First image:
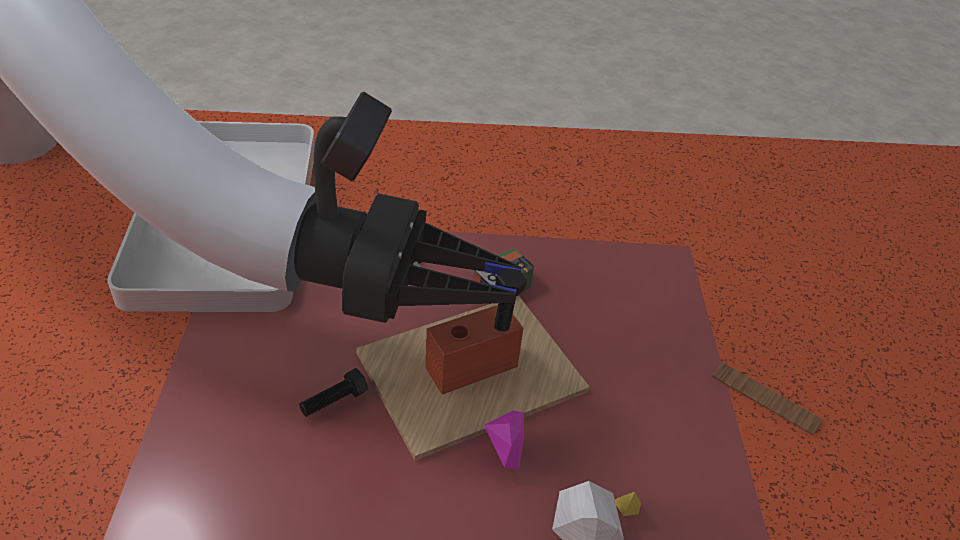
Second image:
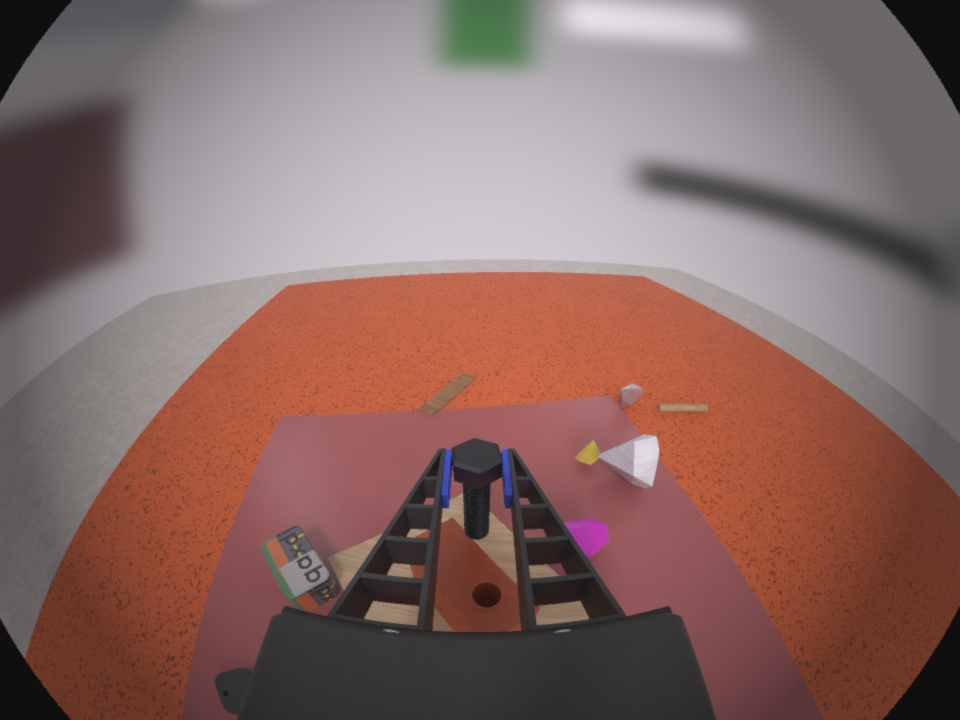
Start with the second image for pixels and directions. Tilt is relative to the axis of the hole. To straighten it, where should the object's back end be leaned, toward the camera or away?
It should be leaned toward the camera.
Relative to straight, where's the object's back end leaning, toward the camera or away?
It's leaning away from the camera.
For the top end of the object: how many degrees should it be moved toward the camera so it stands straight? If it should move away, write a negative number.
+3°
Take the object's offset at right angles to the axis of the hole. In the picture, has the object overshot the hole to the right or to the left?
It has overshot to the left.
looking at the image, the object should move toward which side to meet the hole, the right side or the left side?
the right side
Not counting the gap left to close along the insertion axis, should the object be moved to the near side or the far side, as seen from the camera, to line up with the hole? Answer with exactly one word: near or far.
near
